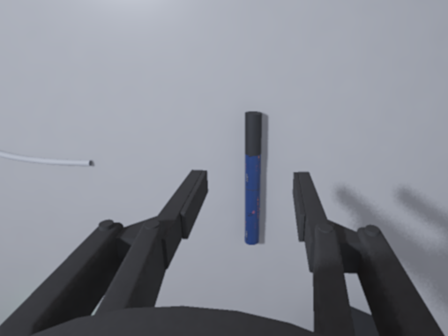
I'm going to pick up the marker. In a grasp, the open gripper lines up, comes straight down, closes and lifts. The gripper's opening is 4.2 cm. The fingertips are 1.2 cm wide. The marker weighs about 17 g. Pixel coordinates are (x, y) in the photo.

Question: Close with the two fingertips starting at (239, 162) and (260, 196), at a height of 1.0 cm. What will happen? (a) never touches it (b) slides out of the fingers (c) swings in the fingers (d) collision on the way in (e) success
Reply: d
